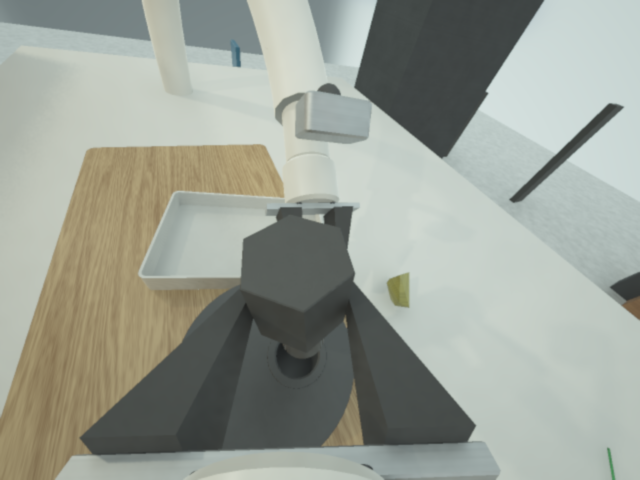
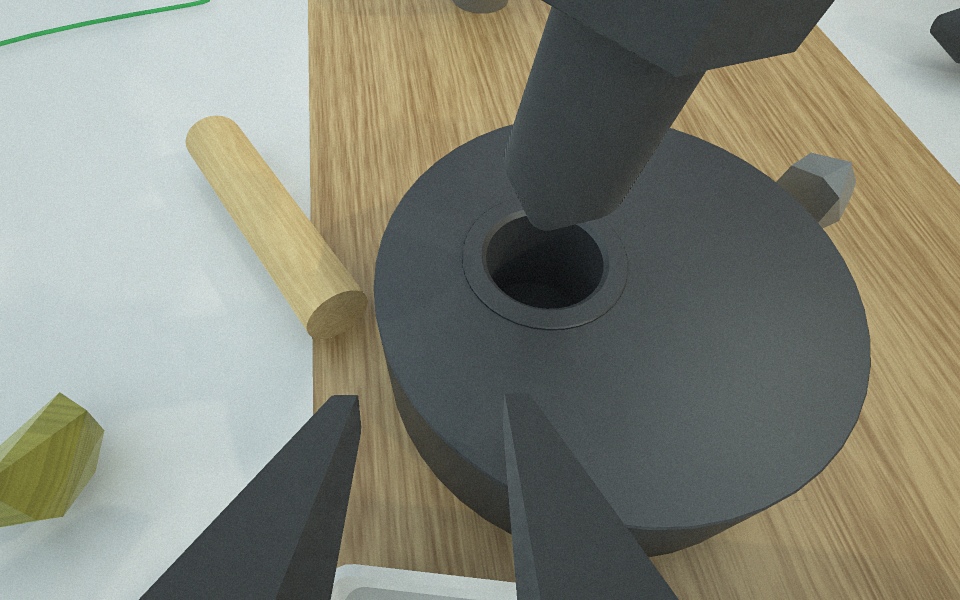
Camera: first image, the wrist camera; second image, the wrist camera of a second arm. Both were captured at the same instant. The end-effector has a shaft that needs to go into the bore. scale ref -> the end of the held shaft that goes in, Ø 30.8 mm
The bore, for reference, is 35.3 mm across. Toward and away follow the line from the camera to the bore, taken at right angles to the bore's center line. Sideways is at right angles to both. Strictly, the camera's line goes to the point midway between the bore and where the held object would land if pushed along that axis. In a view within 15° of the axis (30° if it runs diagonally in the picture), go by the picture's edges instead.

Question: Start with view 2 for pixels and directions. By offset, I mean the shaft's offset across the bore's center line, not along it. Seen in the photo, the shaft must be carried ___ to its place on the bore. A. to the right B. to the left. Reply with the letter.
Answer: A

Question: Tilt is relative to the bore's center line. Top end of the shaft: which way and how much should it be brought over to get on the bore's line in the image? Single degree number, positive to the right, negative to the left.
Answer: -10°

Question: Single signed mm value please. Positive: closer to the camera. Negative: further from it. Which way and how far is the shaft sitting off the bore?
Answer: 2.1

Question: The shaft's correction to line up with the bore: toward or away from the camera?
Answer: Away
